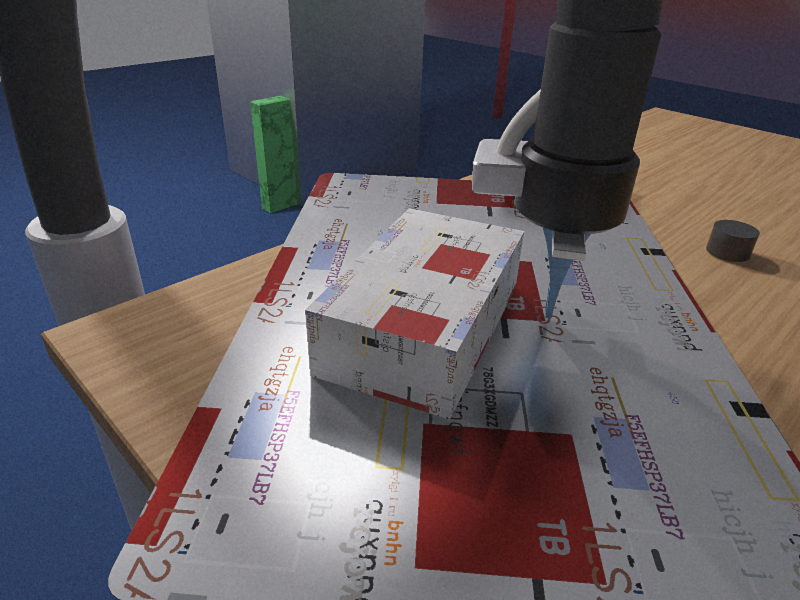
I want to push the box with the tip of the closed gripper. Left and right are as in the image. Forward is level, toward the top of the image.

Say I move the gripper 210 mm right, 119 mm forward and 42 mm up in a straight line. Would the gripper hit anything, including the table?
No.
